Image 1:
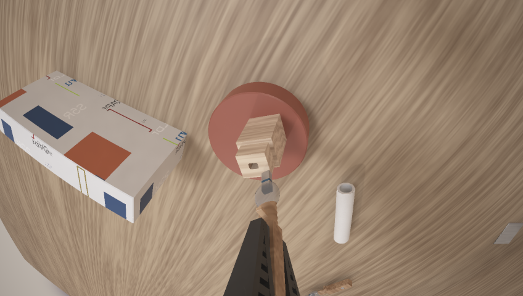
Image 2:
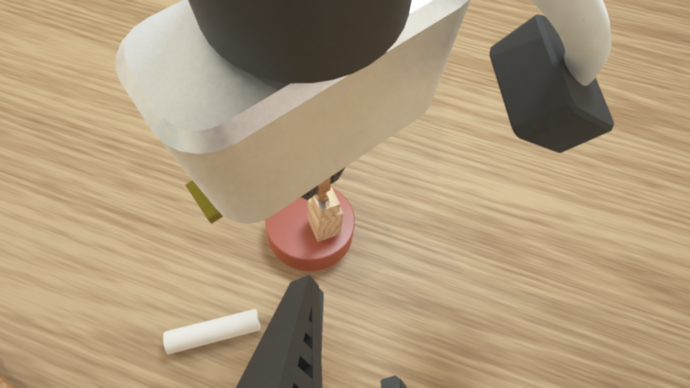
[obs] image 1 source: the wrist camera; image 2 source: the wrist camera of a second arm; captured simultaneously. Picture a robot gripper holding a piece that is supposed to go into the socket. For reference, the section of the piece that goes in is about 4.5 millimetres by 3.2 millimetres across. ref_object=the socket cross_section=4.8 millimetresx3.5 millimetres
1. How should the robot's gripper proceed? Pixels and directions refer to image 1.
Tilt the piece's rear end 13° left, pivoting on its tip. Turn it 13° clockwise, as seen from its rear end. Move the piece 0.71 cm left and 0.10 cm closer to the camera. Then guide it straight in.

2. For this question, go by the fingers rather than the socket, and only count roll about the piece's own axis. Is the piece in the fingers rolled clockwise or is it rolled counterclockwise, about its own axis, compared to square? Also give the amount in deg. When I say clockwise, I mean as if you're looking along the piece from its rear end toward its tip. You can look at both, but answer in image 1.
Can't tell exactly from this view: somewhere between 25° clockwise and 7° counterclockwise. I'd look again from closer, or from another side.
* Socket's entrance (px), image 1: (253,166)
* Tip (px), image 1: (266,173)
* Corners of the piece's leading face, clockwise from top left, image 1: (260,173), (269,169), (272,173), (264,177)
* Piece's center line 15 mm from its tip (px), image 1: (267,196)
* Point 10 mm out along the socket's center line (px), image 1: (248,179)
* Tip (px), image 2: (322,206)
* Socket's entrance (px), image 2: (325,198)
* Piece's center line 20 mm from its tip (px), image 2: (321,195)
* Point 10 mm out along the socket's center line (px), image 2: (326,189)
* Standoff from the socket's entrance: 0.07 cm
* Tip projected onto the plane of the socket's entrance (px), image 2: (322,207)
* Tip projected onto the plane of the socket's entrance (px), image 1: (266,172)

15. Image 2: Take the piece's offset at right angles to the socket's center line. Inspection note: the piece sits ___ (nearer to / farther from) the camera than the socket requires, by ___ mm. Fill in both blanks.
Nearer to, 6.9 mm

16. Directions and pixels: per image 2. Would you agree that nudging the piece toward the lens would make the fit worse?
Yes

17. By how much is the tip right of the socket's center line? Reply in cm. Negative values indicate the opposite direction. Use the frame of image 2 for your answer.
-0.19

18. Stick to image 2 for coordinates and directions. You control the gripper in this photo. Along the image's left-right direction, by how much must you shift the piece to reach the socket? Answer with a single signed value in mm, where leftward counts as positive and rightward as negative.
-1.9 mm

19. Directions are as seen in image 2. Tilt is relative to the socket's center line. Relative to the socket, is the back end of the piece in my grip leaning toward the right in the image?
No

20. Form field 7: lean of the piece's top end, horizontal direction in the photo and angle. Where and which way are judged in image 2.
Left, 2°
